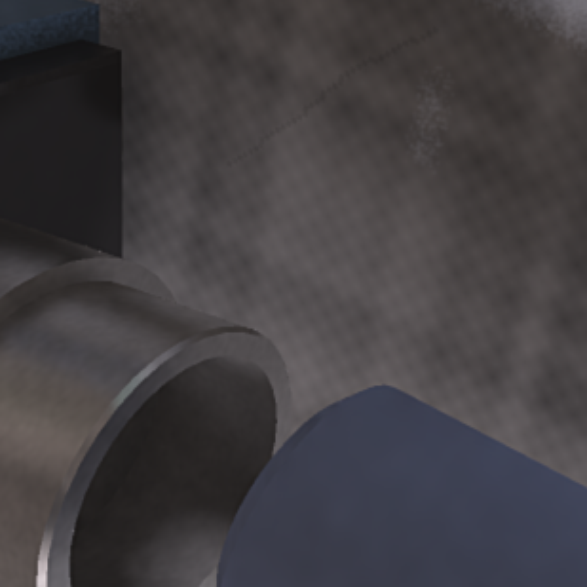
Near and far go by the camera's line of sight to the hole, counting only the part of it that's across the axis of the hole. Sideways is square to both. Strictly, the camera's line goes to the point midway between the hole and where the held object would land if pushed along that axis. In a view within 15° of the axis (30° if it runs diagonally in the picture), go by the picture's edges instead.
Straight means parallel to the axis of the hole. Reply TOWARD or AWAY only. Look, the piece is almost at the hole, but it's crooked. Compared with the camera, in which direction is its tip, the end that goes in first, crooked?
TOWARD
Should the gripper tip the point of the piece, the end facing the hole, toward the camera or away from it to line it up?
Away from it
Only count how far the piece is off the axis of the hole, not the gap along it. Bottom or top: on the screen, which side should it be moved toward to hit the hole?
bottom
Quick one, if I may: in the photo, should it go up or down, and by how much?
Down, 2 mm
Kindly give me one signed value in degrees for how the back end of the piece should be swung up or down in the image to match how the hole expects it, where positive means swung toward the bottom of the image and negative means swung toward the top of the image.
-7°
